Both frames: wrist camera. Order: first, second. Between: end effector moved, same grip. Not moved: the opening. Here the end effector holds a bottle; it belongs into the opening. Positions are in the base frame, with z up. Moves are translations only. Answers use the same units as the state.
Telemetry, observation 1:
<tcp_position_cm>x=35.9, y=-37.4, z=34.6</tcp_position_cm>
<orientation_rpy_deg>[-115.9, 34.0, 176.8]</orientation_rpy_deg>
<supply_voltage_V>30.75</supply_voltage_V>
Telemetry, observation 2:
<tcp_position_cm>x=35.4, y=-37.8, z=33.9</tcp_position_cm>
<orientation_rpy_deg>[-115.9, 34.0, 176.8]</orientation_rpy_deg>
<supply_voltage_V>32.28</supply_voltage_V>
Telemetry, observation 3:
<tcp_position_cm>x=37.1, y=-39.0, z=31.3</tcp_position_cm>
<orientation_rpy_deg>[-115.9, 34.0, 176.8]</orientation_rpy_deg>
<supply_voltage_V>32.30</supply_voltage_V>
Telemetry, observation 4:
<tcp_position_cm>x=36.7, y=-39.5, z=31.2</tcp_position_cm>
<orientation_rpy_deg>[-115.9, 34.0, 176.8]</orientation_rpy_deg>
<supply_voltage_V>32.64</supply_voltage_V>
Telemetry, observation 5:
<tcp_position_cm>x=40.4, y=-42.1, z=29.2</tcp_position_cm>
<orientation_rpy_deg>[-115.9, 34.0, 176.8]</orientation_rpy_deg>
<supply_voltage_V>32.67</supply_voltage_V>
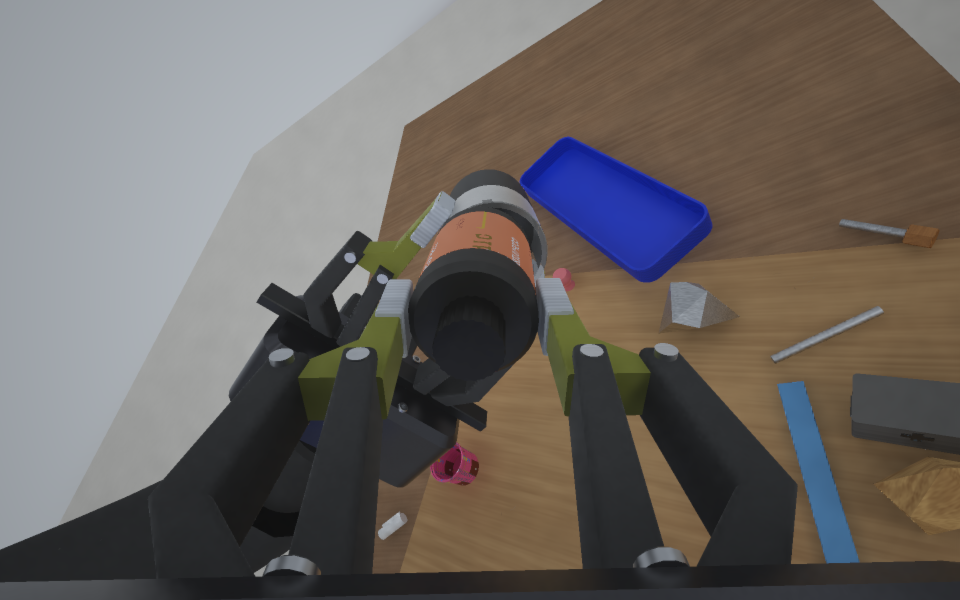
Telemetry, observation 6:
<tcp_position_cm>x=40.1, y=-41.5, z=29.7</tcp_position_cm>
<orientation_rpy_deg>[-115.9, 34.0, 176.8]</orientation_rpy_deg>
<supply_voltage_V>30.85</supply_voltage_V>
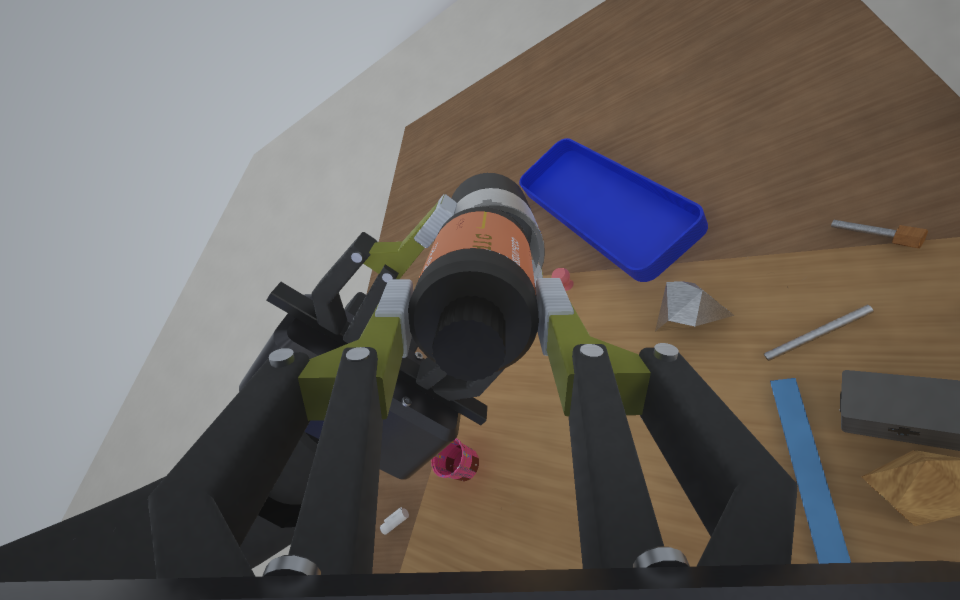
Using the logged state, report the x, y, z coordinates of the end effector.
x=40.1, y=-41.5, z=29.7
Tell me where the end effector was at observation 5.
x=40.4, y=-42.1, z=29.2
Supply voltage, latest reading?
30.85 V
